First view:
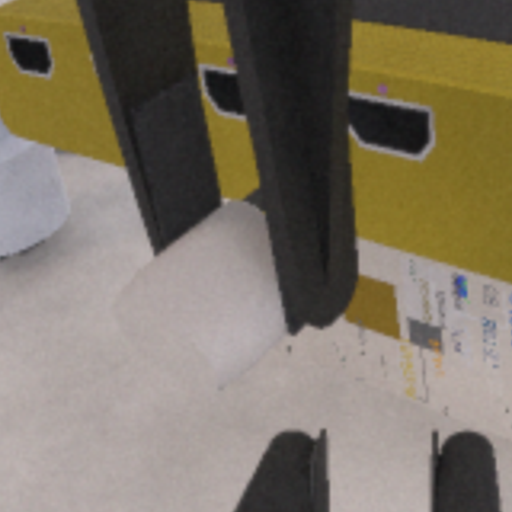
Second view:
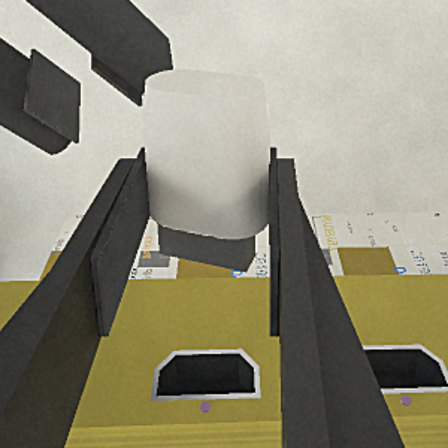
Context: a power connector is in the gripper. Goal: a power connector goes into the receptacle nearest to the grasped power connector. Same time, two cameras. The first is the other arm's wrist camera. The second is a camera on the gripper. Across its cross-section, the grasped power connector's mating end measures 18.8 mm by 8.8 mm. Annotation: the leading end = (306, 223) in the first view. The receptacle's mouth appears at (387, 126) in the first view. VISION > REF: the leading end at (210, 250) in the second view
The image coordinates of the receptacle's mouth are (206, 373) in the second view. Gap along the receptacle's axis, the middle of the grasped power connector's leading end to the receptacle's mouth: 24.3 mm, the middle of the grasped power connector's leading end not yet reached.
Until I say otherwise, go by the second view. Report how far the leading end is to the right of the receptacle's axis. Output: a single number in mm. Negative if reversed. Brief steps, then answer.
Leading end at (210, 250), receptacle at (206, 373)
Gap along the axis ≈ 24.3 mm
Pushed straight in, it lands at (210, 339)
Its miss has a component of 3.6 px right
Scale that way ≈ 4.71 px/mm
Offset = 3.6 / 4.71 = 0.8 mm
Final answer: 0.8
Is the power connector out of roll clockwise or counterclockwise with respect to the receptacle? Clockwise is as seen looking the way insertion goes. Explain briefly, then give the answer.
Across its leading end, its midline runs from (169, 242) to (254, 259)
Matched to the receptacle, that would run from (164, 252) to (256, 248)
So it's rolled about 21° clockwise
Final answer: Clockwise
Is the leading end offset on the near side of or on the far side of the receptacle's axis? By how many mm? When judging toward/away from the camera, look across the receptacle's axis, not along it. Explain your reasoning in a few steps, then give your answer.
The second view: leading end at (210, 250), receptacle at (206, 373)
The first view: leading end at (306, 223), receptacle at (387, 126)
Let g be the gap along the axis, d the offset away from the second view's camera, and s the offset to the right in the second view
s ≈ 0.8 mm
In the second view it looks 22.0 mm out along the axis: 0.64 g + 0.77 d = 22.0
In the first view it looks 6.6 mm across the axis (down is positive): 0.84 d - 0.55 s = 6.6
Solving: g = 24.3 mm, d = 8.4 mm
Final answer: 8.4 mm to the far side
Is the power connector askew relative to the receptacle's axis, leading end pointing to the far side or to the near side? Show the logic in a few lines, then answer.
Leading end at (210, 250)
30 mm back along its center line: (205, 116)
If it were straight, that would be at (211, 119)
The difference has a component of 3.9 px to the far side
At about 2.44 px/mm, that's 3.9 / 2.44 = 1.6 mm
Its tail end leans asin(1.6 / 30) = 3° that way, so its leading end points to the near side
Final answer: Near side
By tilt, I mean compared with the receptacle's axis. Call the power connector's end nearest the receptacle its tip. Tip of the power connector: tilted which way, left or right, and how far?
2° to the right
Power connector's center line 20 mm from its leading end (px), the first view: (232, 286)
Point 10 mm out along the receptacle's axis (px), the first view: (354, 147)
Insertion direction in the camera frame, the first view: [0.56, -0.51, 0.65]
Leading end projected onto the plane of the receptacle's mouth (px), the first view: (390, 165)
